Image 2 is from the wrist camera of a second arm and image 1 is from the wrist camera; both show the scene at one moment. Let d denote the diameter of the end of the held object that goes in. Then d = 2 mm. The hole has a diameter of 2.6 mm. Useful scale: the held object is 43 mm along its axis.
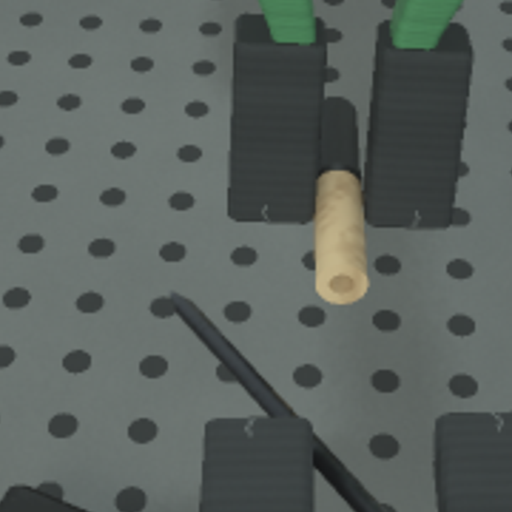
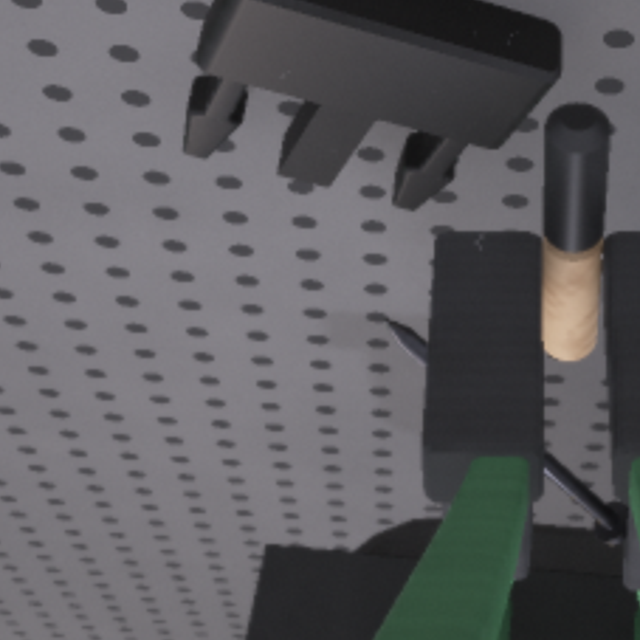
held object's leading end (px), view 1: [170, 292]
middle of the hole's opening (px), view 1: [341, 284]
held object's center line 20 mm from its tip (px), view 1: [276, 408]
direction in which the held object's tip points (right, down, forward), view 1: [-0.54, -0.45, 0.71]
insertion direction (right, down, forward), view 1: [0.00, -0.57, 0.82]
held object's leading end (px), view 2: [385, 319]
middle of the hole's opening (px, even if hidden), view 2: [568, 335]
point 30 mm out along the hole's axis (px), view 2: [561, 488]
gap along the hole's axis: 0.2 mm
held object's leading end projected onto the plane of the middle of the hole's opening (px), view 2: [385, 318]
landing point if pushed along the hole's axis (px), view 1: [170, 290]
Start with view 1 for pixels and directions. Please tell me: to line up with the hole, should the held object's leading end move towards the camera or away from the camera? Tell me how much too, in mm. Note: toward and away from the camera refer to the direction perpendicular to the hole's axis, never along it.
1.5 mm towards
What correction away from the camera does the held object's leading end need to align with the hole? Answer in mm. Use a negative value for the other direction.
-1.5
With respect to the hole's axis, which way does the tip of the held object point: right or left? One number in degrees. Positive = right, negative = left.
-33.1
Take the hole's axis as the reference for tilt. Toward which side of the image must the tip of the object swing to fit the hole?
Right
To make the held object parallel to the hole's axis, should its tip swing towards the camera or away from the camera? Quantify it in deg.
3.8° towards
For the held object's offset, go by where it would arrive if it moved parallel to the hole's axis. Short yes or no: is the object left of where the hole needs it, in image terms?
Yes
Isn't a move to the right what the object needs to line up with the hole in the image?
Yes
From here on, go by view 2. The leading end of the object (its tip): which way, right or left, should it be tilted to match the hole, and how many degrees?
Right, 32.7°
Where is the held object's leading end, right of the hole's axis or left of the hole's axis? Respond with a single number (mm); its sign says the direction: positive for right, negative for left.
-17.2
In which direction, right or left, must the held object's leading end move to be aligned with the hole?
right
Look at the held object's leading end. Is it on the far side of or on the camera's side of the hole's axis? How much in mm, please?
2.7 mm to the far side
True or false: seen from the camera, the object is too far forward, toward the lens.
False
